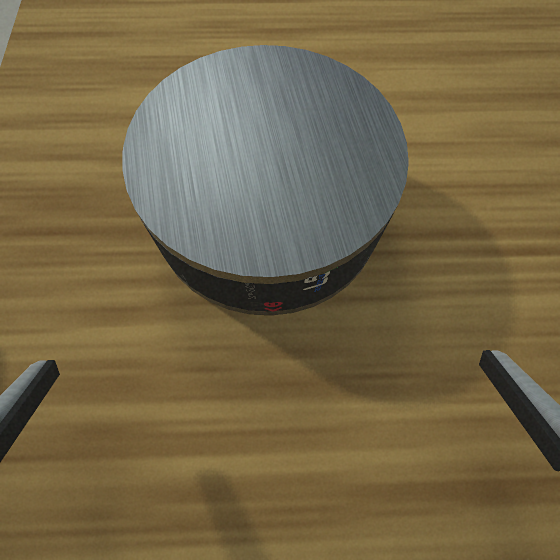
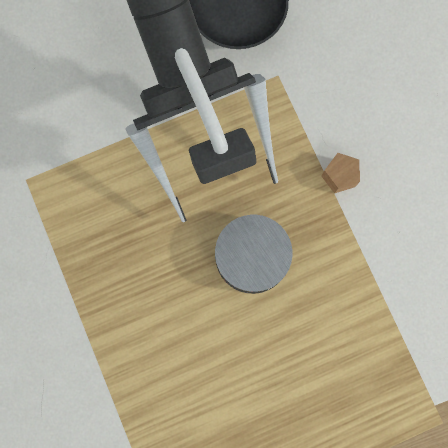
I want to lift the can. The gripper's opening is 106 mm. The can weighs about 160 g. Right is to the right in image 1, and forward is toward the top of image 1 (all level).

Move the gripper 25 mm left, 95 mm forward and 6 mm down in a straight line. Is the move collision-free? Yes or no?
No
